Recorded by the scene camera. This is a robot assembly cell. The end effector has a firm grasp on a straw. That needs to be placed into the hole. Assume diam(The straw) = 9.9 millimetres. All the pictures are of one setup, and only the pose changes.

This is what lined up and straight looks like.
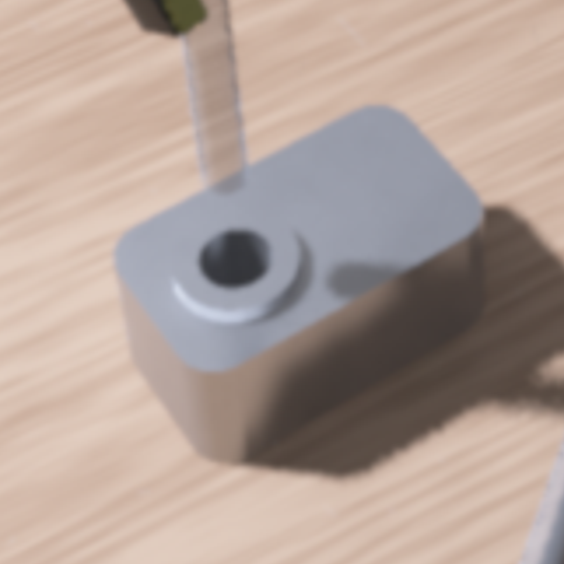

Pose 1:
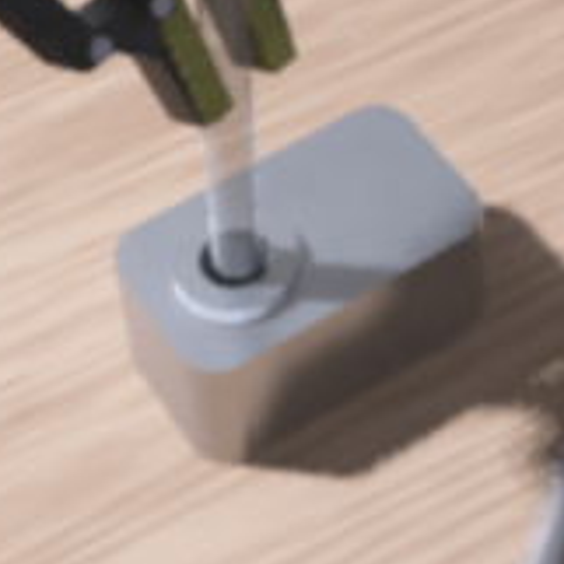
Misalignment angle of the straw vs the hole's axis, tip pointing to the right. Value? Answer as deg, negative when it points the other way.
-2
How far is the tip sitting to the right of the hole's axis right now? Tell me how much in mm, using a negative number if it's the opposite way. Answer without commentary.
+0.3
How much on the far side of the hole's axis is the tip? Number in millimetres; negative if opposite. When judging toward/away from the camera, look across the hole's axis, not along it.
-1.6
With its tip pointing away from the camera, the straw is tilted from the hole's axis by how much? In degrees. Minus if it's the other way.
-1
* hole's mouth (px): [235, 258]

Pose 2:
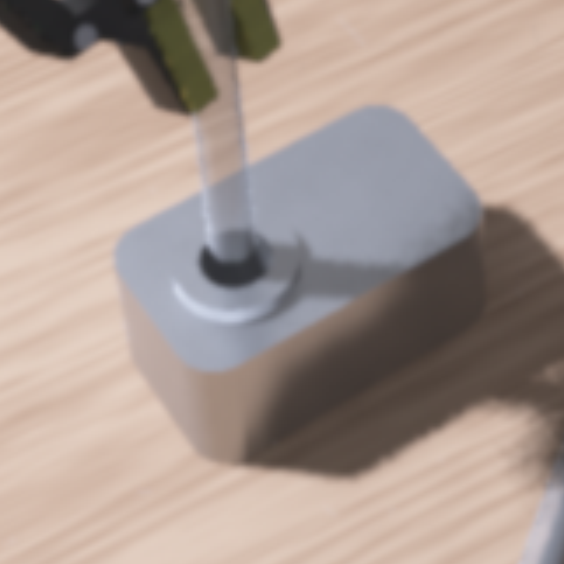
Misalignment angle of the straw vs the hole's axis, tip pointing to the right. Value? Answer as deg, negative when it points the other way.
0
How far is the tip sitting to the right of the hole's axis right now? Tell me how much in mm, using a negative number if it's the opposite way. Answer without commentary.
-0.1
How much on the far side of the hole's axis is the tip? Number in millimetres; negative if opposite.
+0.1
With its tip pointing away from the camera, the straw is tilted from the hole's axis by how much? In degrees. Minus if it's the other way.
0
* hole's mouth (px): [235, 258]

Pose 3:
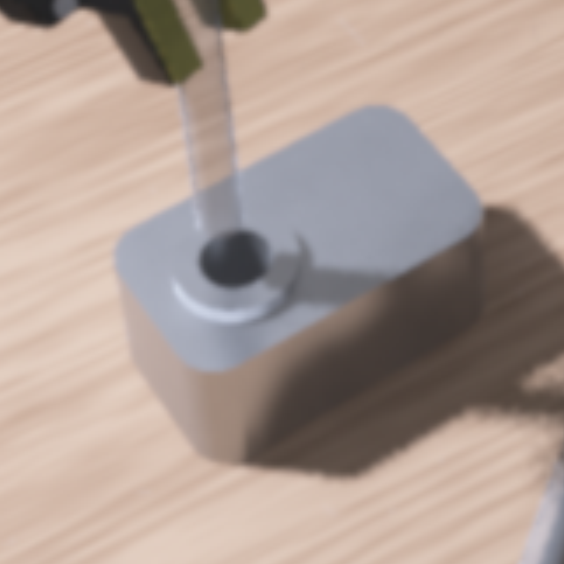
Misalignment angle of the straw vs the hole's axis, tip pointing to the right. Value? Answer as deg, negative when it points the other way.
0
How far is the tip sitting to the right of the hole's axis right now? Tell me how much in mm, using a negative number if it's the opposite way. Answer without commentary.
-2.0
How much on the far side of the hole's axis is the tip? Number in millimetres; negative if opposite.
-1.5
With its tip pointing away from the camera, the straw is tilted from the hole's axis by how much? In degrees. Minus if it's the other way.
0
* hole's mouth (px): [235, 258]

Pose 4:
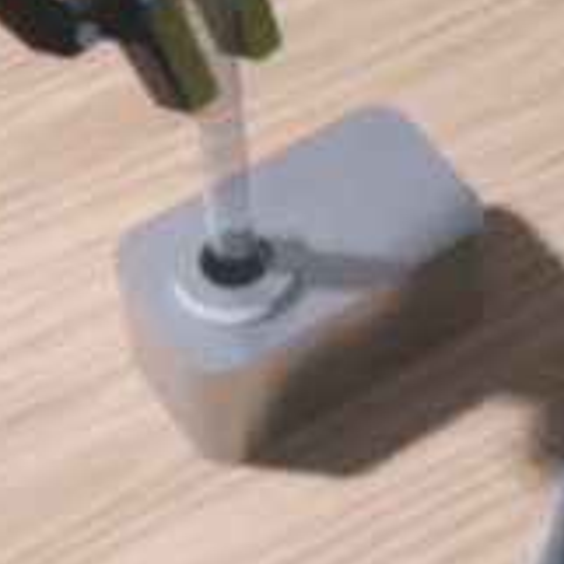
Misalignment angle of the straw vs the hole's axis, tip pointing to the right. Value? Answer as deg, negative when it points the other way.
0
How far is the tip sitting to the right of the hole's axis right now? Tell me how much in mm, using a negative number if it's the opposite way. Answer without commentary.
+0.4
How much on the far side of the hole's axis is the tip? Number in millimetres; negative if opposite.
+1.8
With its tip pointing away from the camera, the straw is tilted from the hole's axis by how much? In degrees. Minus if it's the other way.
0
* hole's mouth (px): [235, 258]

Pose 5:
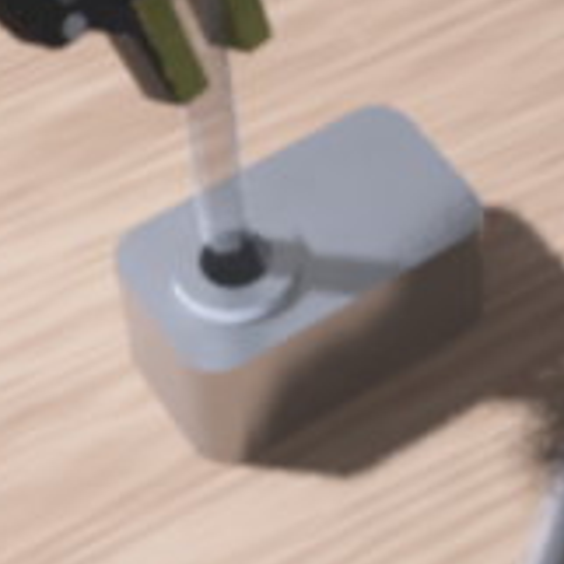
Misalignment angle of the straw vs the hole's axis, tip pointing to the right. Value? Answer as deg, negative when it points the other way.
0
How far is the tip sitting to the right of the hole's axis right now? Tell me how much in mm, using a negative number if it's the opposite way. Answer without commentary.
-1.2
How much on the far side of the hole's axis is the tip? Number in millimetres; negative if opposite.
+1.6
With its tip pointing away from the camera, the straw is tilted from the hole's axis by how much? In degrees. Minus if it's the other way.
0
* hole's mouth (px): [235, 258]

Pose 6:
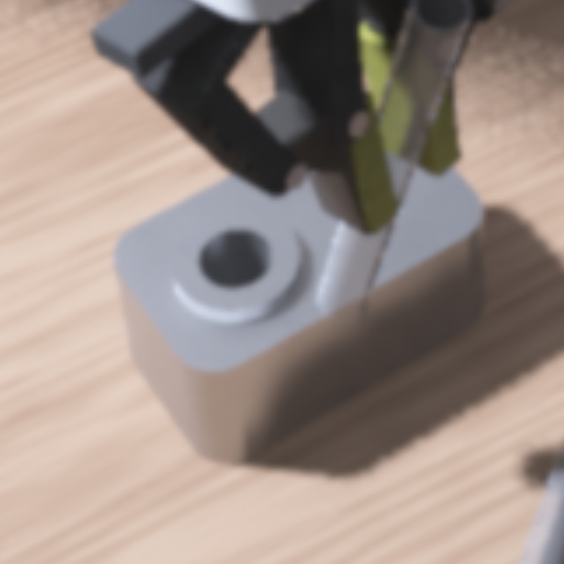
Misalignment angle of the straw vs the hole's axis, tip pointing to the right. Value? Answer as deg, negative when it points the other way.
-10
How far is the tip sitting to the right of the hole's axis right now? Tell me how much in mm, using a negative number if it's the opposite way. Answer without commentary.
+20.5
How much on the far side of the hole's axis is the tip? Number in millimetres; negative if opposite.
-23.8
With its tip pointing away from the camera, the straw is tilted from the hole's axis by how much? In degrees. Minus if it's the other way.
+13
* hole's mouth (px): [235, 258]

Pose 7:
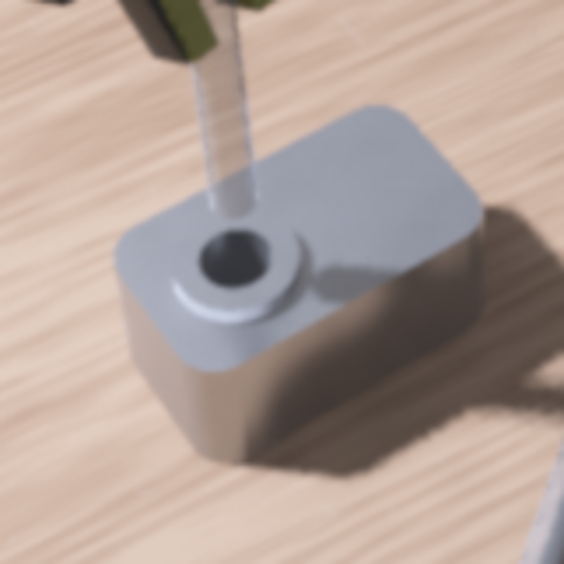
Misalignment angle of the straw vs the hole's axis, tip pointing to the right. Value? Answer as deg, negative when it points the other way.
0
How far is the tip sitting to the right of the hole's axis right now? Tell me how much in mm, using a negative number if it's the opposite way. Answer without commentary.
+1.3
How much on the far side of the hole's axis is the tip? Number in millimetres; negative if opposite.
-1.6
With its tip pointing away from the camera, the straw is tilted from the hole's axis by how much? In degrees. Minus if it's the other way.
0
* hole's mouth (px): [235, 258]
